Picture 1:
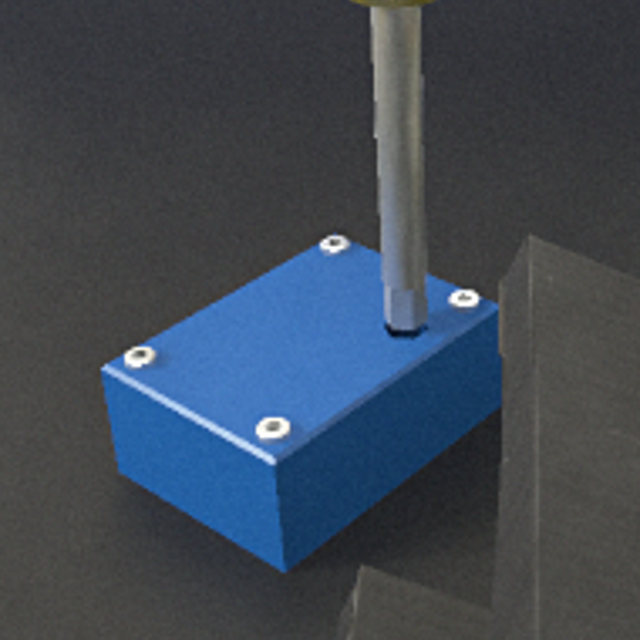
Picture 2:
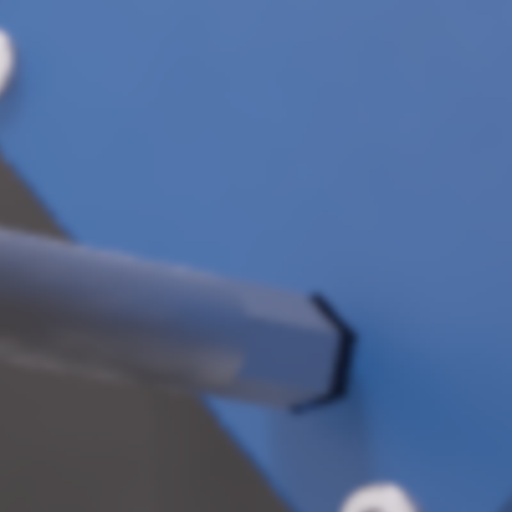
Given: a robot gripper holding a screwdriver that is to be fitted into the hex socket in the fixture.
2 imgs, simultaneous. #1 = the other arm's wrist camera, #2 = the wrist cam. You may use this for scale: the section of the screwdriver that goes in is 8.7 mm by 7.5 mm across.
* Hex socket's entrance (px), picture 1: (406, 327)
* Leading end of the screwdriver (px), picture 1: (406, 321)
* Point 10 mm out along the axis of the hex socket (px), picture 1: (404, 285)
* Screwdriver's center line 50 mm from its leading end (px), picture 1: (398, 92)
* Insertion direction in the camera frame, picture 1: [-0.01, 0.84, 0.54]
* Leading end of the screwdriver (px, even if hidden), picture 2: (296, 352)
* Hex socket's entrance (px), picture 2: (306, 354)
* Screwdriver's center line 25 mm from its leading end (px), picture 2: (44, 303)
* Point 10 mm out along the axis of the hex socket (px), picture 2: (211, 335)
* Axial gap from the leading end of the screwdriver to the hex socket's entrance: 1.4 mm
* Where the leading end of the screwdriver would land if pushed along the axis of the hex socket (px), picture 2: (309, 355)
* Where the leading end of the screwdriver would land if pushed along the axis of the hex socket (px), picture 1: (406, 326)
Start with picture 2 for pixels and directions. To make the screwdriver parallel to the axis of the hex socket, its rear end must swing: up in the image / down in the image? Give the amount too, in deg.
Up, 0.1 degrees
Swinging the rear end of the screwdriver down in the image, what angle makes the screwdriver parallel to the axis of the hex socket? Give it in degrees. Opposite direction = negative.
-0.1
